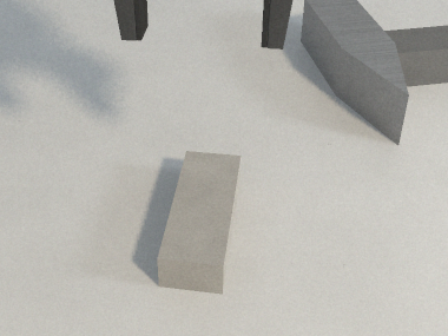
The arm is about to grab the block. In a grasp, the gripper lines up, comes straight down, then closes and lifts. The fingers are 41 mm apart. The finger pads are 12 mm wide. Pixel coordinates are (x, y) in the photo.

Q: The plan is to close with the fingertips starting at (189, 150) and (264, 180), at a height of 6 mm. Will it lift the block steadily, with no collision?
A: No
